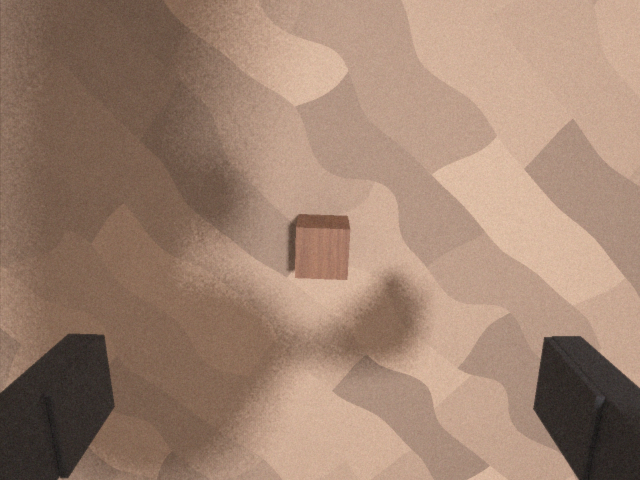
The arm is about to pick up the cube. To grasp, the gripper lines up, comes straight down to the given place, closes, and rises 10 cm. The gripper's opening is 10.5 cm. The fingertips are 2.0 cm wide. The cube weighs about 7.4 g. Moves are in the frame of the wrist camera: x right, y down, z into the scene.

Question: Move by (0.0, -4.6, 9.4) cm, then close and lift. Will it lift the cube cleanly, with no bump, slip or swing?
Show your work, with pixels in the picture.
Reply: Open fingertips: (201, 209) and (442, 210)
Their height above the table: 1.5 cm
Way in: clear.
The fingers overlap it by 0.8 cm from their tips.
Width at the pads: 2.2 cm
Once gripped, the pads press on it head-on.
Weight: about 7.4 g
Center of mass: (322, 245), 1.1 cm horizontally from the middle of where it's gripped
The pads can hold that.
Answer: Yes.
